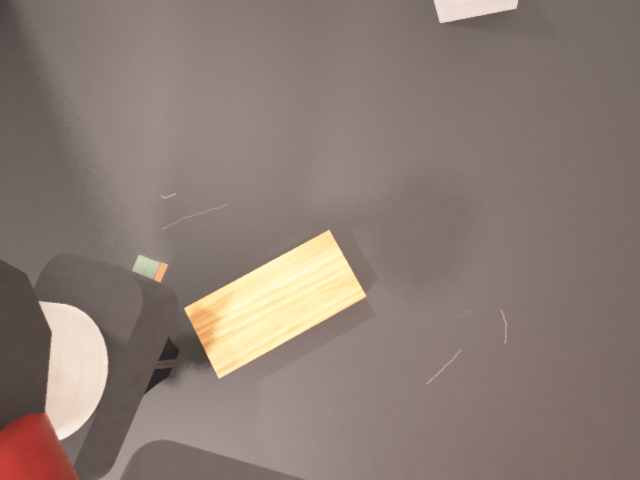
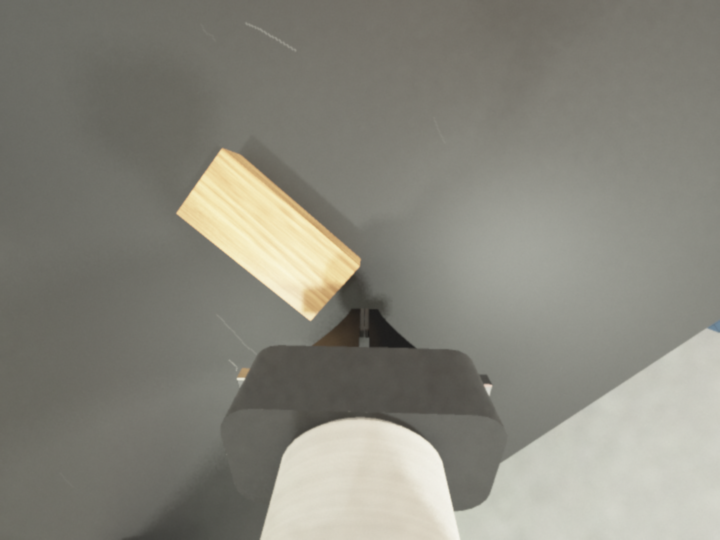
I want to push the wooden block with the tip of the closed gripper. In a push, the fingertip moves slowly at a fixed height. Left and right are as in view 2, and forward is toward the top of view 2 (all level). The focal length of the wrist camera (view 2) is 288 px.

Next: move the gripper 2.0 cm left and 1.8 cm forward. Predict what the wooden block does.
It slides along with almost no turn.

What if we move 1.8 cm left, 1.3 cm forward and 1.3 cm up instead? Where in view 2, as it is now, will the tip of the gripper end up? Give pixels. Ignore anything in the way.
(327, 296)
